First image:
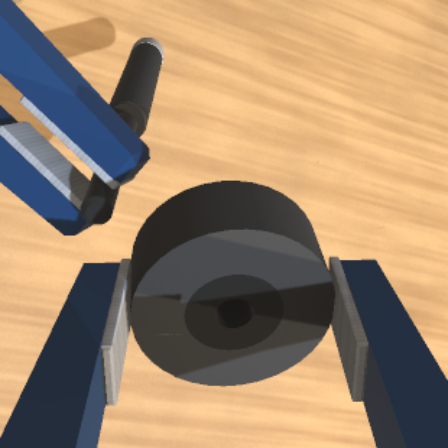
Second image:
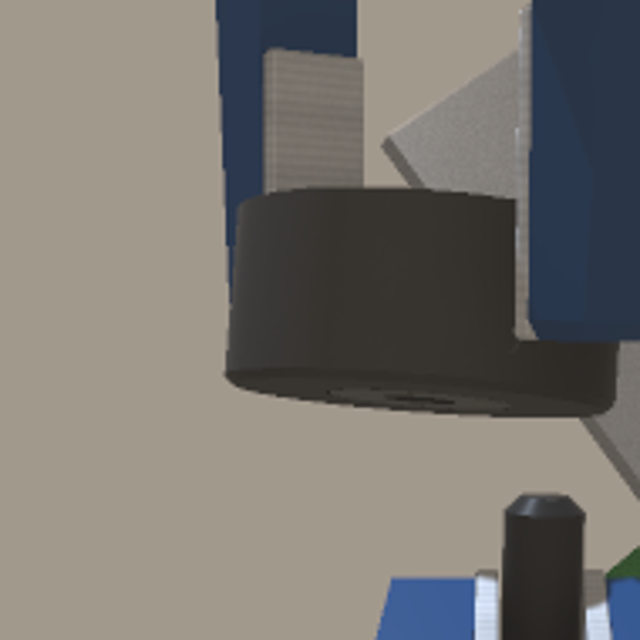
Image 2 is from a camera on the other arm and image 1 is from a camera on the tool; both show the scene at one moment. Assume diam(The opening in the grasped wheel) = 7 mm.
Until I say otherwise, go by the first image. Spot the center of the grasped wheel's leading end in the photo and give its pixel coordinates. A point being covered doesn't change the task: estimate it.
[224, 257]

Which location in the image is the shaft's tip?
[95, 213]

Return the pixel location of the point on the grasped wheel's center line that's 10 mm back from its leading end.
[230, 290]

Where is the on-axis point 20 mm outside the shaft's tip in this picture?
[78, 265]

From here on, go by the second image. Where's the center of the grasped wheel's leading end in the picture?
[419, 399]

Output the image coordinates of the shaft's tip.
[545, 496]

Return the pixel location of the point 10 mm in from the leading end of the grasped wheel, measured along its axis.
[427, 296]

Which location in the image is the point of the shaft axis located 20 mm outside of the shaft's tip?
[554, 247]

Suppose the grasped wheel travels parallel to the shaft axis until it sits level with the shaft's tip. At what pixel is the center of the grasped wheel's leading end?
[418, 460]

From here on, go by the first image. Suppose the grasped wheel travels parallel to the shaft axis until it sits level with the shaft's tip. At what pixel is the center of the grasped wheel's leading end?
[224, 243]

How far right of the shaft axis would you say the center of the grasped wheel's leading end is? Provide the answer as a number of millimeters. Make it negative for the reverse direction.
26.9

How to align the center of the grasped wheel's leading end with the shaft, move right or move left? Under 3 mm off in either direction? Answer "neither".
Left

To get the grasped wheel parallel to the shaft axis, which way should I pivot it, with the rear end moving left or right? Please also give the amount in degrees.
6 degrees left

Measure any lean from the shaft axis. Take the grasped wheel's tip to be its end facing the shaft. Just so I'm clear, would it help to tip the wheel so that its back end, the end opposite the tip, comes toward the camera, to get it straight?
Yes

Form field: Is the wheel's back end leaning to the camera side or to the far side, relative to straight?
The back end leans 6° to the far side.

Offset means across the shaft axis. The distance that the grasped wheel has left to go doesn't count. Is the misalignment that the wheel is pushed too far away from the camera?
Yes

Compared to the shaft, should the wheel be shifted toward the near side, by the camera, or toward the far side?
Toward the near side, 3.1 mm.
